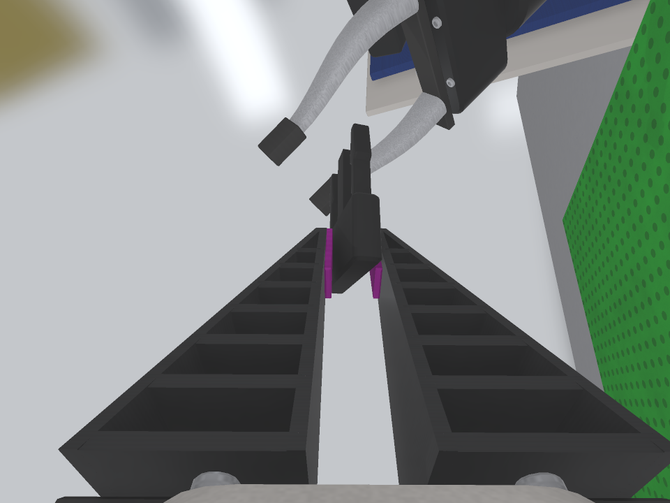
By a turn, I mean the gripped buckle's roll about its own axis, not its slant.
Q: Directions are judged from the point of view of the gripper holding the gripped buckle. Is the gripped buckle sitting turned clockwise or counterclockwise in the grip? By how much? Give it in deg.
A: 14° clockwise
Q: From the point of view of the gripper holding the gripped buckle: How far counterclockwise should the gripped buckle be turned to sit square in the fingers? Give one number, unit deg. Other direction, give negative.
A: 14
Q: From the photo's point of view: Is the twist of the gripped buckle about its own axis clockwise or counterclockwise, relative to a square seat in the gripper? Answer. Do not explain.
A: Clockwise
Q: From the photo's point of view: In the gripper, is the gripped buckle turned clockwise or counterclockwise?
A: Clockwise
